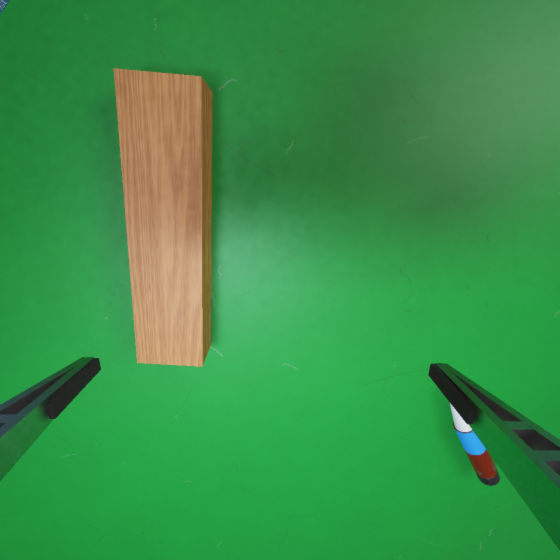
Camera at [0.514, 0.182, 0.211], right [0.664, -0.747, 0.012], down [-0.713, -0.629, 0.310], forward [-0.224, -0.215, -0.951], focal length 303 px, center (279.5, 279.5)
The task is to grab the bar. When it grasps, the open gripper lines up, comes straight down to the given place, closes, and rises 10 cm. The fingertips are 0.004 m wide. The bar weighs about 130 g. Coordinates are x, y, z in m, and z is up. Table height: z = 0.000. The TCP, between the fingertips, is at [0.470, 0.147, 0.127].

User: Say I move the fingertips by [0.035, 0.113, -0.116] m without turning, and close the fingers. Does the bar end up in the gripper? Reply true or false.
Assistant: true

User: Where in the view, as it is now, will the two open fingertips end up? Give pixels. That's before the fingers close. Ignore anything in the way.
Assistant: [71, 96] and [254, 102]

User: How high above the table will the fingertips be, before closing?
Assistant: 0.011 m

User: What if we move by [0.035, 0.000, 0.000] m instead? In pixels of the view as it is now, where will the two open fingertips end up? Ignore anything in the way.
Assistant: [164, 284] and [519, 292]

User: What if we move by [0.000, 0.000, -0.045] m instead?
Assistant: [154, 307] and [382, 312]
